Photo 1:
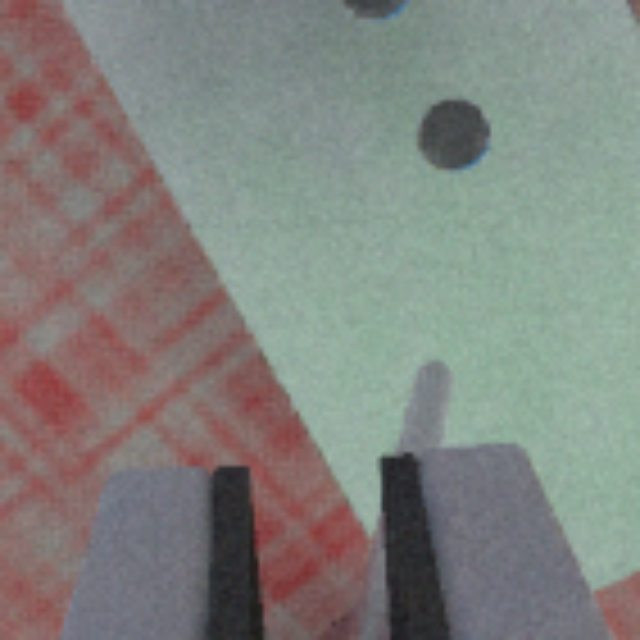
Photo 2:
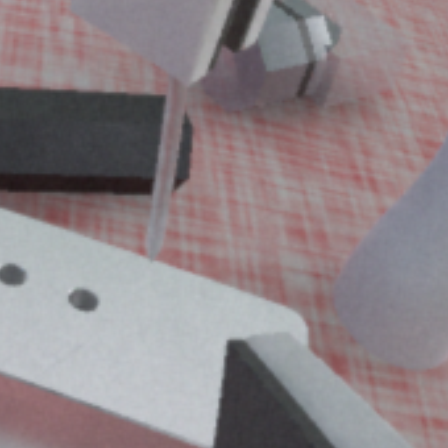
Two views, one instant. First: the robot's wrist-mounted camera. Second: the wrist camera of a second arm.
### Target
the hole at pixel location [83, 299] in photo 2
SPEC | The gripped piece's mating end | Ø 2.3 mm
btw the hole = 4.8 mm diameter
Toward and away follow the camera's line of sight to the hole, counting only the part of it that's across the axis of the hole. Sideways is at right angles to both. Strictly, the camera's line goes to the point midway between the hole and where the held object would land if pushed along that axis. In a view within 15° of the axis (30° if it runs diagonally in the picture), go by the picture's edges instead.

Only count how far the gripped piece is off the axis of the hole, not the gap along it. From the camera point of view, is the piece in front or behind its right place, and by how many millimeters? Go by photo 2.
In front, 6.6 mm
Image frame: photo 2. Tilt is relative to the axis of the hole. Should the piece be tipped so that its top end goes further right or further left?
right
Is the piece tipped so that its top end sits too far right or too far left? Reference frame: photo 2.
left
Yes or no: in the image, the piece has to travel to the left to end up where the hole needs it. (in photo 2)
Yes
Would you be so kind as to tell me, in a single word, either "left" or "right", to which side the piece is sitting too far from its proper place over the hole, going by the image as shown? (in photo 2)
right
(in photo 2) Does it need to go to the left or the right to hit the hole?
left
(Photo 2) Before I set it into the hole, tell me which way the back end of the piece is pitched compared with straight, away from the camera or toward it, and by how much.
Toward the camera by 7°
